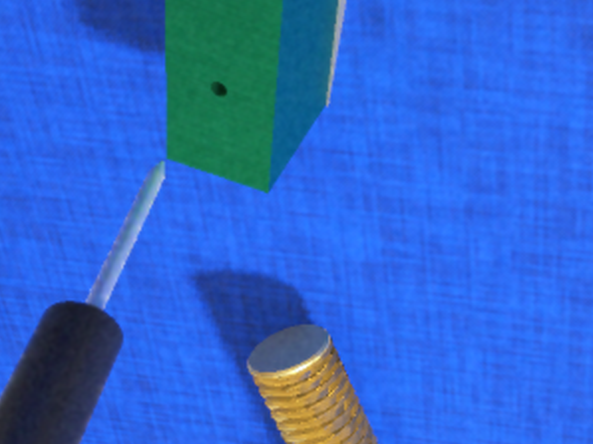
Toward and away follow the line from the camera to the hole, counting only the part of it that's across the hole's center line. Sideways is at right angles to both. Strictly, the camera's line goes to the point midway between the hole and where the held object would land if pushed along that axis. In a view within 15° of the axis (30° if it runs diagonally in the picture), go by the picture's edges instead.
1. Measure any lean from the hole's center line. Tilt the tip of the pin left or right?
Right
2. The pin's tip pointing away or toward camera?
away
